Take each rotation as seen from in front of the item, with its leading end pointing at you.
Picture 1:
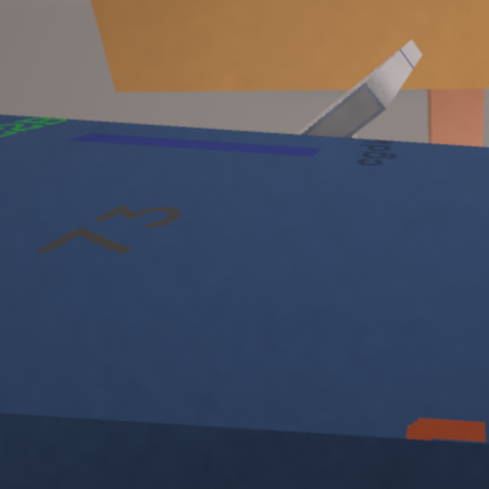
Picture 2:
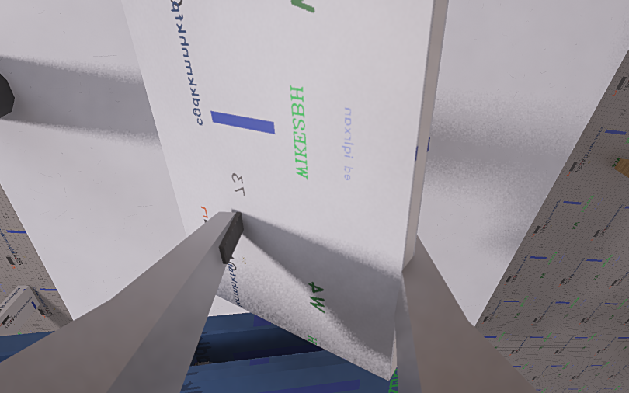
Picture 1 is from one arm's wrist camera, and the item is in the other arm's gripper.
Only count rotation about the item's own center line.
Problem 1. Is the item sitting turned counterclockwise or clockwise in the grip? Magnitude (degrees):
Counterclockwise, 28°
